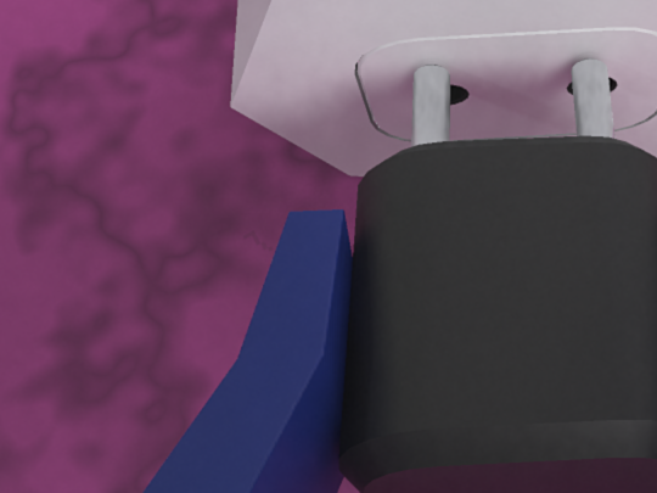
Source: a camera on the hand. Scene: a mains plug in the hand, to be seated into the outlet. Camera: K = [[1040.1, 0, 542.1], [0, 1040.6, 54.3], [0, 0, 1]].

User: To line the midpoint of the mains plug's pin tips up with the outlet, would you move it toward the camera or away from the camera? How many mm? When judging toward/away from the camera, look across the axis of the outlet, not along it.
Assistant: Away, 8 mm
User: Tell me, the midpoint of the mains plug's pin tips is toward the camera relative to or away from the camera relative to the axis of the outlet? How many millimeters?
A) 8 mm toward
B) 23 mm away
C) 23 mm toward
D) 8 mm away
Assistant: A
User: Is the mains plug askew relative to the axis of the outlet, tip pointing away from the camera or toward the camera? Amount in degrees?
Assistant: Away, 11°
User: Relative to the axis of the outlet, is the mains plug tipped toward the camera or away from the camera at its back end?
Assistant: Toward
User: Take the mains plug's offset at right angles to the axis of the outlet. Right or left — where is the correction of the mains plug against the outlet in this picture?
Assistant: Right
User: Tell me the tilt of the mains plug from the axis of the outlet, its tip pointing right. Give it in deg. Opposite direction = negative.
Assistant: +1
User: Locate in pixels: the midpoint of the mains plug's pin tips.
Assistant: (510, 70)
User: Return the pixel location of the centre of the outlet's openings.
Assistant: (518, 91)
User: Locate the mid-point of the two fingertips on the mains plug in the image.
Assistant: (518, 262)
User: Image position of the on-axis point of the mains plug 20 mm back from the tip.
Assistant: (516, 215)
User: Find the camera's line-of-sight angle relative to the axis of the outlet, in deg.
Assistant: 65°
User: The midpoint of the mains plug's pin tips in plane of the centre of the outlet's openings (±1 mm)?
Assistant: Yes
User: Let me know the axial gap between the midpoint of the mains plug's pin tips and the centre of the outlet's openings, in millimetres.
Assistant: 1 mm
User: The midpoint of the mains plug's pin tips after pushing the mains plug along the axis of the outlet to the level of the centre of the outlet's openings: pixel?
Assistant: (510, 64)
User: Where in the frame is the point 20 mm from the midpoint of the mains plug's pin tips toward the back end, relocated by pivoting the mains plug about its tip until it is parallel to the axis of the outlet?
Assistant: (520, 229)
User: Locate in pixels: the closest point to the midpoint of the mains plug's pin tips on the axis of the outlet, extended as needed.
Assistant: (518, 95)
